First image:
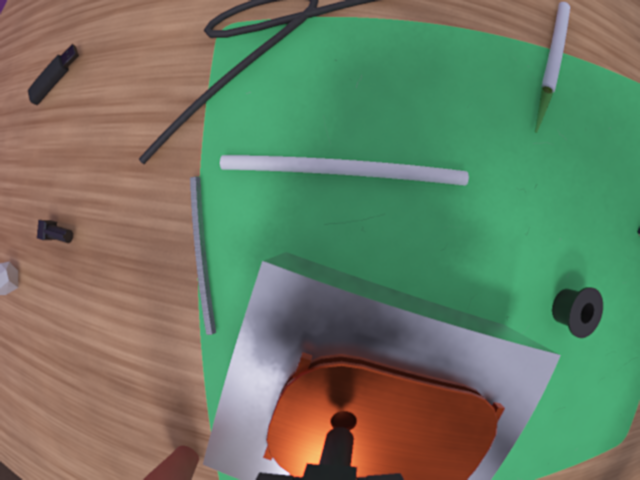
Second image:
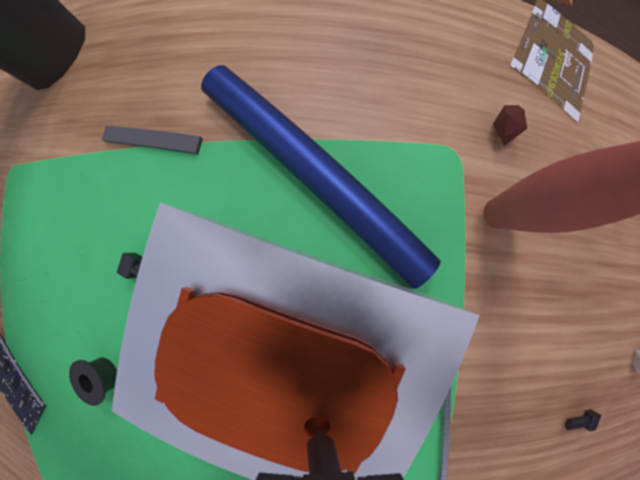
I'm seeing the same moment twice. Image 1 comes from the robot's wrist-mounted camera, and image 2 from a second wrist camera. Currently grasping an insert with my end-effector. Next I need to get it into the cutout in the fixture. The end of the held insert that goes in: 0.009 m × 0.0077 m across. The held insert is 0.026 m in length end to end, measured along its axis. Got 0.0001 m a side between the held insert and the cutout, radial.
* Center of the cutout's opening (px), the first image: (343, 421)
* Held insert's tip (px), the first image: (339, 438)
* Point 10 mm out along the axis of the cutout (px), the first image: (344, 441)
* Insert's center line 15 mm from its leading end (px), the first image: (333, 472)
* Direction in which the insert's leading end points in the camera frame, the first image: [0.14, 0.04, 0.99]
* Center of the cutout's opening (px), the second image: (317, 427)
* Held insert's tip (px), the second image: (320, 445)
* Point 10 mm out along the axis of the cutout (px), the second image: (316, 445)
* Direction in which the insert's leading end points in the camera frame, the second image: [-0.10, 0.04, 0.99]
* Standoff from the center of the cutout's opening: 9.0 mm
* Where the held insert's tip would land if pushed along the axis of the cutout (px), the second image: (321, 428)
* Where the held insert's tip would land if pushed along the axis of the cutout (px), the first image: (339, 420)

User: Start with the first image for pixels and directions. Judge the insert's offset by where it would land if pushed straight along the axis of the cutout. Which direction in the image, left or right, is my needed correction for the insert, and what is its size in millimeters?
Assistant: Right, 1.2 mm

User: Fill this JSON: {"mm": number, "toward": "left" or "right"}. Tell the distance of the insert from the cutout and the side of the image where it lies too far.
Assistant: {"mm": 1.2, "toward": "left"}

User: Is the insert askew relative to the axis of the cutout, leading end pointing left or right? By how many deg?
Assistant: Right, 6°

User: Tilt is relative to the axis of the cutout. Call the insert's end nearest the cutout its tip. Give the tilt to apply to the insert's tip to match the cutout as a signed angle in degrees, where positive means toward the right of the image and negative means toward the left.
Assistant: -6°

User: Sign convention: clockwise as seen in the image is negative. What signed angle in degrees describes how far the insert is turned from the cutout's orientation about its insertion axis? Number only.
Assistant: 19

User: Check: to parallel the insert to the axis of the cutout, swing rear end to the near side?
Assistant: No

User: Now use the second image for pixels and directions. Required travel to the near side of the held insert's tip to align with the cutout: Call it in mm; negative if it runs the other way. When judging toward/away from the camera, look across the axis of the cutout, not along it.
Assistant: 0.3
